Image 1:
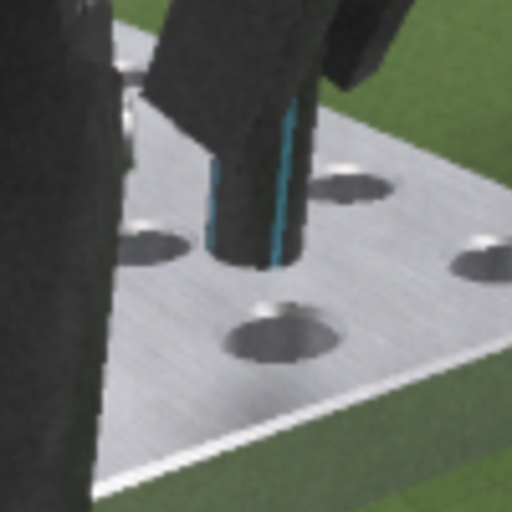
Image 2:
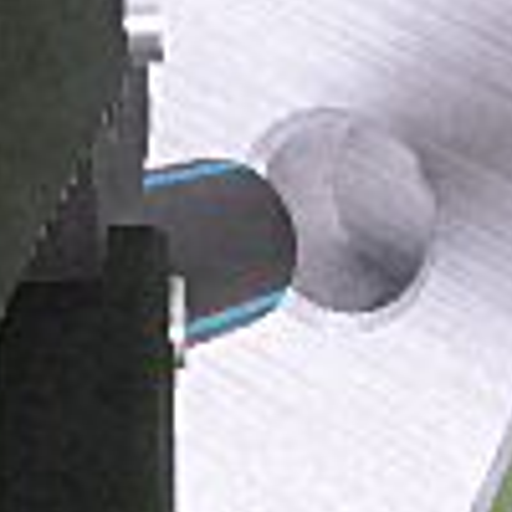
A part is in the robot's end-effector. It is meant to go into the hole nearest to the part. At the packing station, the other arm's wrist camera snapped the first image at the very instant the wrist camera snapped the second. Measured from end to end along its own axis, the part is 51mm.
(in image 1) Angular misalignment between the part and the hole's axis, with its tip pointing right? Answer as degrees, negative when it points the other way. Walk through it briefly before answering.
Tip at (253, 252)
10 mm back along its center line: (259, 187)
If it were straight, that would be at (249, 187)
The difference has a component of 9.4 px right
At about 7.05 px/mm, that's 9.4 / 7.05 = 1.3 mm
Its rear end leans asin(1.3 / 10) = 7° that way, so its tip points left
=> -7

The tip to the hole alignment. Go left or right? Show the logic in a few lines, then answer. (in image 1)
Tip at (253, 252), hole at (280, 332)
Gap along the axis ≈ 11.9 mm
Pushed straight in, it lands at (257, 325)
Its miss has a component of 22.8 px left
Scale that way ≈ 6.8 px/mm
Offset = 22.8 / 6.8 = 3.4 mm
=> right

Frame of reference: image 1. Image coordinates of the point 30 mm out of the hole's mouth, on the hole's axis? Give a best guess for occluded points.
(271, 139)

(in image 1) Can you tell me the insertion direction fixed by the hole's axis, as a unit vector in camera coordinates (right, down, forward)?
[0.05, 0.87, 0.50]

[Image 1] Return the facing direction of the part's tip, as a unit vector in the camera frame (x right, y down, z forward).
[-0.08, 0.87, 0.49]

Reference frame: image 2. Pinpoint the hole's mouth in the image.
(333, 221)

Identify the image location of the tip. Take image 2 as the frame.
(218, 244)

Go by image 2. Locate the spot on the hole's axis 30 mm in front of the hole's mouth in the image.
(138, 300)

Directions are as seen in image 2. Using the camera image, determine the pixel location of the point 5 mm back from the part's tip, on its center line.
(191, 252)

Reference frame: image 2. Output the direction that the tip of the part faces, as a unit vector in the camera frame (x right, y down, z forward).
[0.40, -0.14, 0.90]

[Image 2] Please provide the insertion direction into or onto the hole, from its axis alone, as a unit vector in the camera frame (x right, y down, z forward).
[0.50, -0.22, 0.84]

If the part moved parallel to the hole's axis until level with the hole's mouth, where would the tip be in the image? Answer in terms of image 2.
(291, 216)
